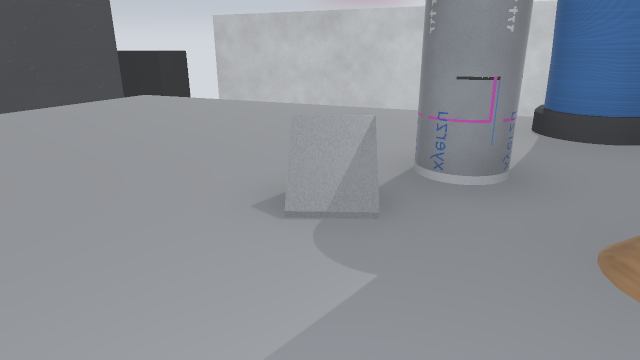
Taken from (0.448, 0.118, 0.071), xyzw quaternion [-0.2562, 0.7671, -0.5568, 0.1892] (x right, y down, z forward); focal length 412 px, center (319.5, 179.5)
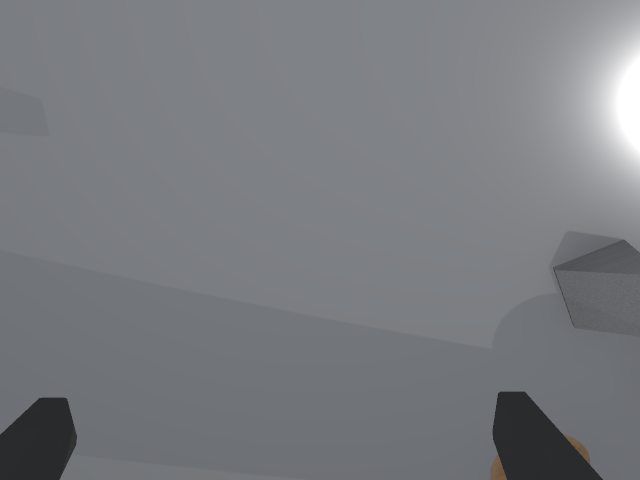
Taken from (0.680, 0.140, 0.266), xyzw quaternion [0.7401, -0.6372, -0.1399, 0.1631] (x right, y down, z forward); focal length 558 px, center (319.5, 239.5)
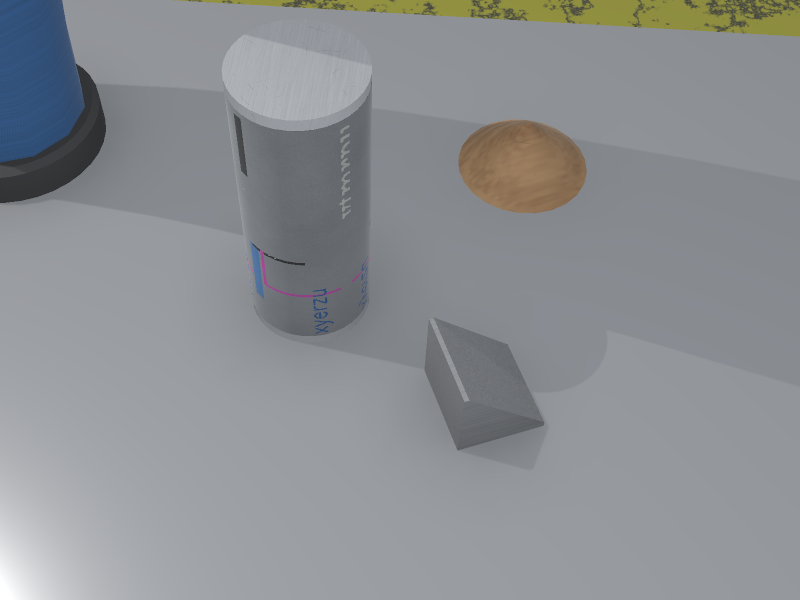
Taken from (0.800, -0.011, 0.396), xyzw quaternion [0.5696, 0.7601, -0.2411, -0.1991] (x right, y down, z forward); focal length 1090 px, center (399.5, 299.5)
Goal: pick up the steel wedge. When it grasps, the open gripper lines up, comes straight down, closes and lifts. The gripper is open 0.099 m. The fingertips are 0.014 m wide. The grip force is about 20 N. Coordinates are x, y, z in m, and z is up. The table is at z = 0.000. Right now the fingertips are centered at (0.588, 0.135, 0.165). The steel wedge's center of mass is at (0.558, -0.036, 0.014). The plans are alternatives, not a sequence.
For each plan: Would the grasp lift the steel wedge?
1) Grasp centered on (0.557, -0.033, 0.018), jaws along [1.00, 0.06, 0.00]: No
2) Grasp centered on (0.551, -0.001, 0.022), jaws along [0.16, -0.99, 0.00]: No
